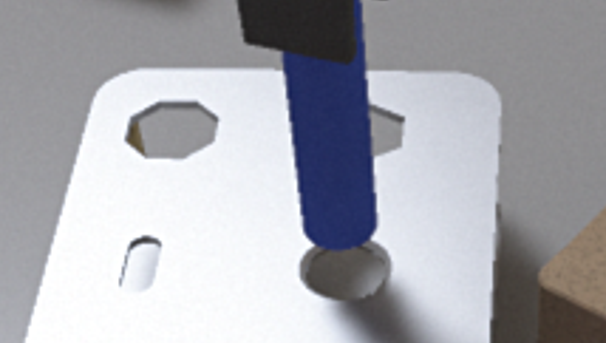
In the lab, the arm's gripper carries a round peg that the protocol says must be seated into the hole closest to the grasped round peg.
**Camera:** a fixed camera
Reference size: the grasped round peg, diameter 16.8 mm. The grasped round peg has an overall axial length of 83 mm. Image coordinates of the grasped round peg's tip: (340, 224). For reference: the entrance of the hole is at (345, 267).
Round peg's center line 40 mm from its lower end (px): (325, 75)
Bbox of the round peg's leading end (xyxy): [302, 199, 377, 250]
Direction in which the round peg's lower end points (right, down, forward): [0.03, 0.62, 0.79]
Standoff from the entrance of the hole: 13.1 mm
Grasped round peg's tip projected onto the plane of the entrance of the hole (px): (344, 268)
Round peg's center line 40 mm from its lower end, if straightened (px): (325, 75)

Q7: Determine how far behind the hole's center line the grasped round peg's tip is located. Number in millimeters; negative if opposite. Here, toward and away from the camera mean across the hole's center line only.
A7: -0.2

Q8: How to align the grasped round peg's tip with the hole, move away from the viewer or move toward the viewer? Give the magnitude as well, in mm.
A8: Away, 0.2 mm

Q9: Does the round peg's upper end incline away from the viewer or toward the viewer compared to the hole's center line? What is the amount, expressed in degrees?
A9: 0.0°
